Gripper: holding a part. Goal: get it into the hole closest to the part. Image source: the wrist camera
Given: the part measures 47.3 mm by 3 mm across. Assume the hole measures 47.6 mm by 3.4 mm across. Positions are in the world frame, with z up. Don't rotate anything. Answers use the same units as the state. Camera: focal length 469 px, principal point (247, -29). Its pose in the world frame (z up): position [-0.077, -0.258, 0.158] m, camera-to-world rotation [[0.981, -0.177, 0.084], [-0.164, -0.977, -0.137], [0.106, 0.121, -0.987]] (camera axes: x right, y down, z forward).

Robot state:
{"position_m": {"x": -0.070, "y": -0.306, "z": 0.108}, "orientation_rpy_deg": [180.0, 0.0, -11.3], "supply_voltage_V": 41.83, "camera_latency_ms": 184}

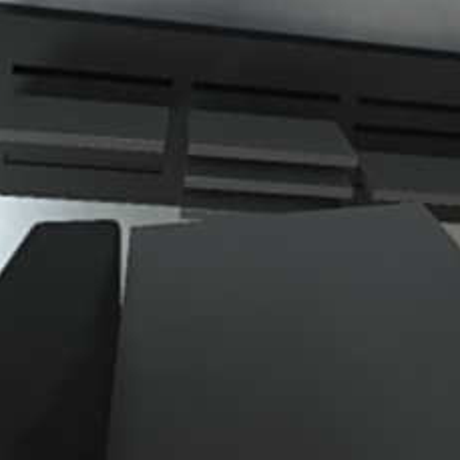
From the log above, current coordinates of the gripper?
{"x": -0.070, "y": -0.306, "z": 0.108}
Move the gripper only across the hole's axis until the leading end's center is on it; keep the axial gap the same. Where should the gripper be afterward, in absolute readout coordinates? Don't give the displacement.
{"x": -0.063, "y": -0.315, "z": 0.108}
